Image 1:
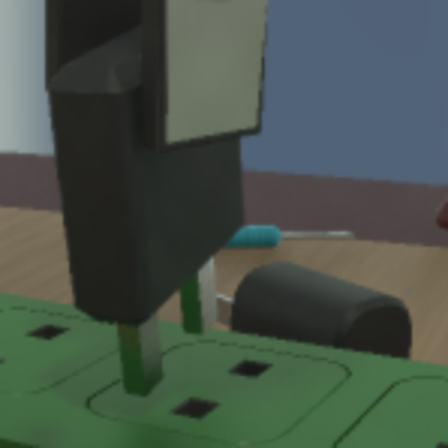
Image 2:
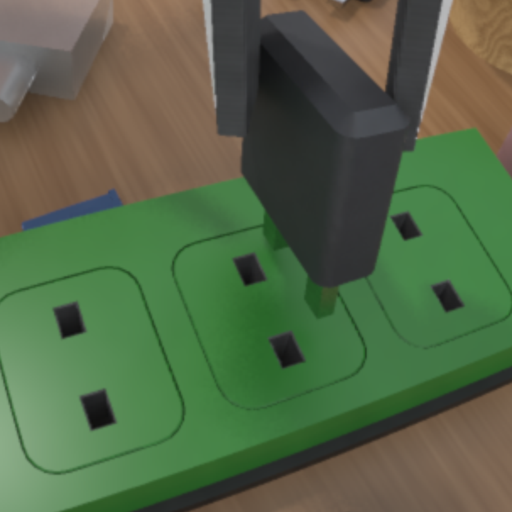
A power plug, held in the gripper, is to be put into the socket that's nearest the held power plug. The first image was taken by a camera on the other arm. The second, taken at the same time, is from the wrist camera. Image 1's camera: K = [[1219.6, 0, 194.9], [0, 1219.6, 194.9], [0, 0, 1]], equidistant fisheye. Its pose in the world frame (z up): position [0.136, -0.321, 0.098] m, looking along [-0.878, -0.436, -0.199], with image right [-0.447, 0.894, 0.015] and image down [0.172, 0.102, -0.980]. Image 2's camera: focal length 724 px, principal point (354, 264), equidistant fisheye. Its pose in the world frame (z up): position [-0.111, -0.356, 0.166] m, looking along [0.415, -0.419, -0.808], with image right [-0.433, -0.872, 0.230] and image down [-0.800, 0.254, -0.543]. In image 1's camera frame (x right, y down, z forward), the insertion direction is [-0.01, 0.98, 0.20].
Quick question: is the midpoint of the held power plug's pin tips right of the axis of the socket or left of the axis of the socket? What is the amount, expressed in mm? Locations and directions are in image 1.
left, 8.6 mm
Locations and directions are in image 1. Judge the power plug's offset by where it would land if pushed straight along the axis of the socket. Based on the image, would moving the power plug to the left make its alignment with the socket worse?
Yes
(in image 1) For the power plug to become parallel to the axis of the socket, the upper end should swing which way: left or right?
right
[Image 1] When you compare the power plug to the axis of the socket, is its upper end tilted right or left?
left
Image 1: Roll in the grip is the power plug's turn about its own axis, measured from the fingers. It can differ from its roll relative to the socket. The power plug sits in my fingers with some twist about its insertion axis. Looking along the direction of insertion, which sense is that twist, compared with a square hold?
Counterclockwise
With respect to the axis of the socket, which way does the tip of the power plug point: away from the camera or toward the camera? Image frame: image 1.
away
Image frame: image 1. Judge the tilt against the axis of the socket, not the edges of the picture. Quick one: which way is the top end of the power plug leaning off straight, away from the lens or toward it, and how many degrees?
Toward the lens, 10°
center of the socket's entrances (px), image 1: (223, 387)
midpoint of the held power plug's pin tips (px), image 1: (174, 356)
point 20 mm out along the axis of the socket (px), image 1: (226, 275)
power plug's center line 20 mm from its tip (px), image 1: (163, 250)
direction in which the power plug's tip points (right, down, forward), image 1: [0.08, 0.93, 0.36]
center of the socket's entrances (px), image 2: (267, 308)
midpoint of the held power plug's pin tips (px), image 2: (296, 273)
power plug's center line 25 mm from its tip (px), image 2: (307, 189)
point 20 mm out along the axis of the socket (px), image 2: (280, 259)
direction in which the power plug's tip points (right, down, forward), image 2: [-0.15, 0.69, 0.71]
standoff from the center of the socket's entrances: 5.4 mm
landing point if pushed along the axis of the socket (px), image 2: (292, 285)
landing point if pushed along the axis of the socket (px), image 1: (173, 386)
